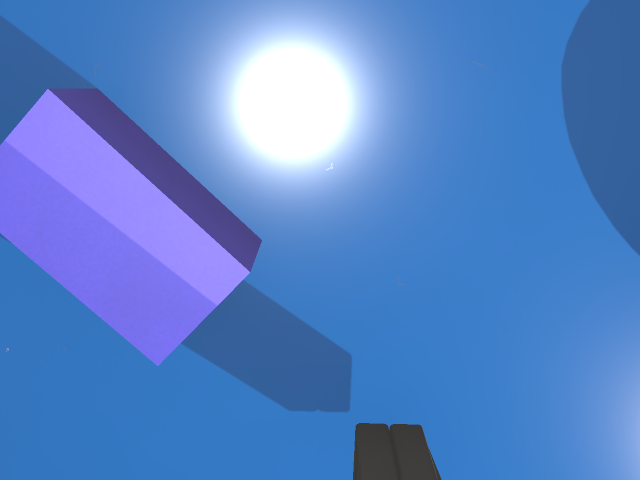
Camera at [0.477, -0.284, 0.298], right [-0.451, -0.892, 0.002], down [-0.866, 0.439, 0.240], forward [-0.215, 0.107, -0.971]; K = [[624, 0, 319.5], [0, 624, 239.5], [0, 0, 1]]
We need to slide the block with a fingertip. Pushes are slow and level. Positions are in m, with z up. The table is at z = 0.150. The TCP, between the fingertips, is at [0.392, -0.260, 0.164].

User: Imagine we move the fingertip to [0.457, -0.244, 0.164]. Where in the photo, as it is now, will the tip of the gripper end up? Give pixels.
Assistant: [195, 249]

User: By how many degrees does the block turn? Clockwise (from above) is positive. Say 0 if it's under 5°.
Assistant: -11
